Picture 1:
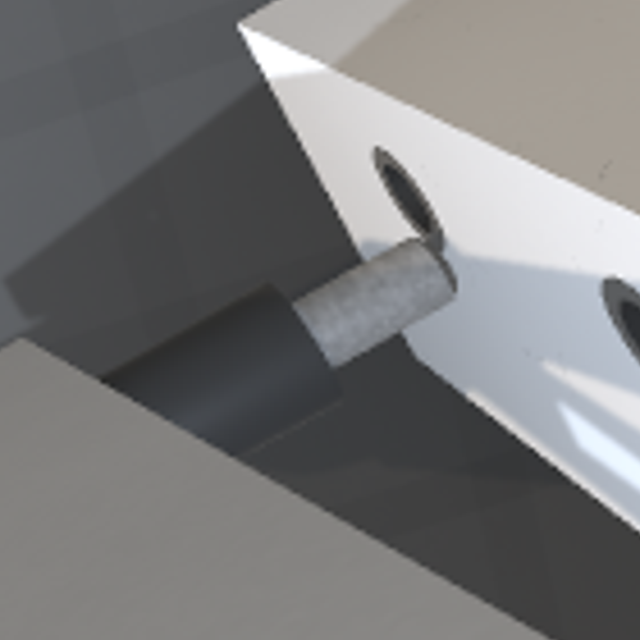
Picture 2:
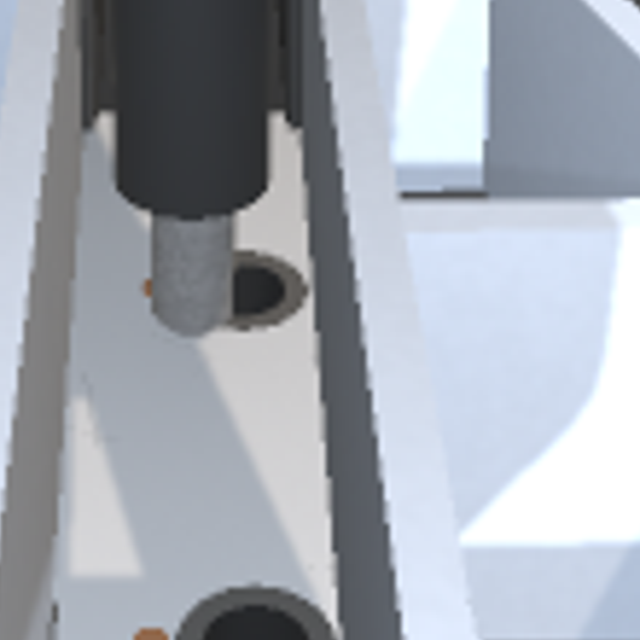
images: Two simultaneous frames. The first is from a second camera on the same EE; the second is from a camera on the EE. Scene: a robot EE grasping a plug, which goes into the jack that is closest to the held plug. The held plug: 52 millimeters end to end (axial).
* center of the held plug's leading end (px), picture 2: (192, 317)
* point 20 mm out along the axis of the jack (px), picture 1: (168, 336)
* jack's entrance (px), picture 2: (242, 289)
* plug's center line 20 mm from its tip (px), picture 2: (191, 53)
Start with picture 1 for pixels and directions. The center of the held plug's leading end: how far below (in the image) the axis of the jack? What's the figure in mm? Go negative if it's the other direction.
5
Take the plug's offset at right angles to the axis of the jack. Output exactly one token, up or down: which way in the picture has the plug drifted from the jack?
down
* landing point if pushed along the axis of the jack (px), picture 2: (193, 333)
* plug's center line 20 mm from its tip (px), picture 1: (193, 403)
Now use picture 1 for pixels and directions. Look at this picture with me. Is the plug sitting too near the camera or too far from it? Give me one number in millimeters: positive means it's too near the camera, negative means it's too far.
+3 mm
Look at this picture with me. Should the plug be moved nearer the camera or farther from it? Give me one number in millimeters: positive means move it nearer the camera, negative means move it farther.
-3 mm
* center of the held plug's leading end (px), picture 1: (441, 263)
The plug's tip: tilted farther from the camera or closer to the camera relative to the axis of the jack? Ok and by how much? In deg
0 degrees
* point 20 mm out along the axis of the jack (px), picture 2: (242, 32)
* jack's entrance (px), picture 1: (408, 198)
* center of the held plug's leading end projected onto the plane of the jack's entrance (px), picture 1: (457, 254)
